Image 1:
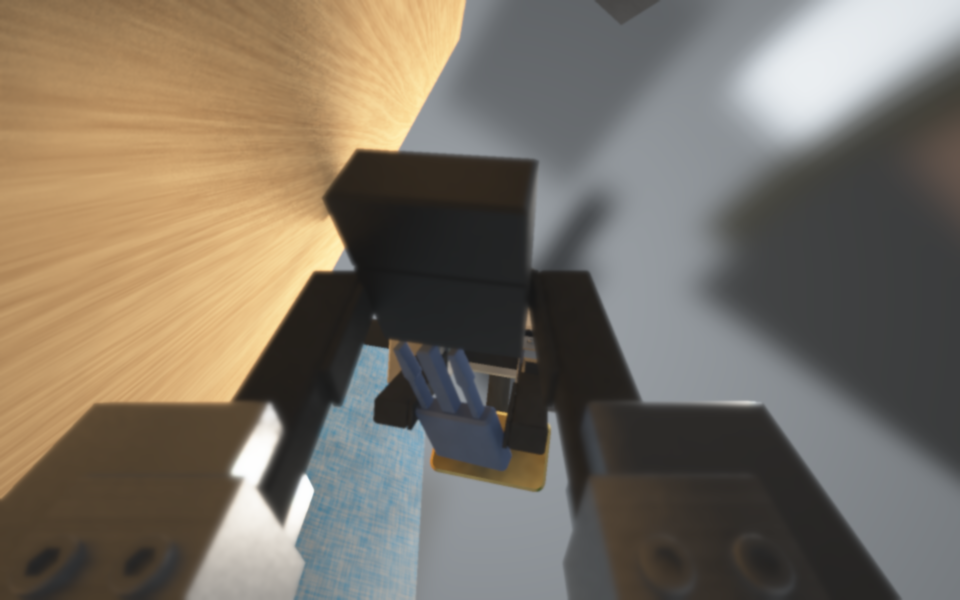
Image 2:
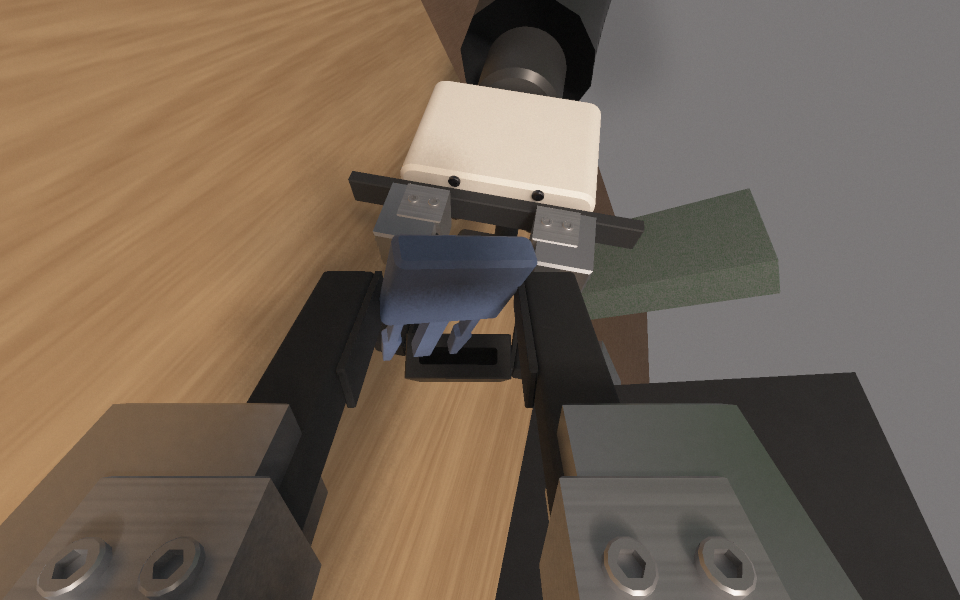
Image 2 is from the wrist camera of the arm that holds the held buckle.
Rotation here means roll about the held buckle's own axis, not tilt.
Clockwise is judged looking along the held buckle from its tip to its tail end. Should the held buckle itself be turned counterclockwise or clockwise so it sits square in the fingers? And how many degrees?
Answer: counterclockwise, 13°

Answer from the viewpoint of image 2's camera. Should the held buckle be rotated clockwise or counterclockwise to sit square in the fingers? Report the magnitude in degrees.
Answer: clockwise, 13°

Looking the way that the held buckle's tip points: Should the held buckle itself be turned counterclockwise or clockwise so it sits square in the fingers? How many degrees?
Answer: clockwise, 13°

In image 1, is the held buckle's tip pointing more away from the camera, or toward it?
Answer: toward

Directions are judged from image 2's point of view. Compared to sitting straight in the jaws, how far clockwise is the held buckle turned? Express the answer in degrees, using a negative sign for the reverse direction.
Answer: -13
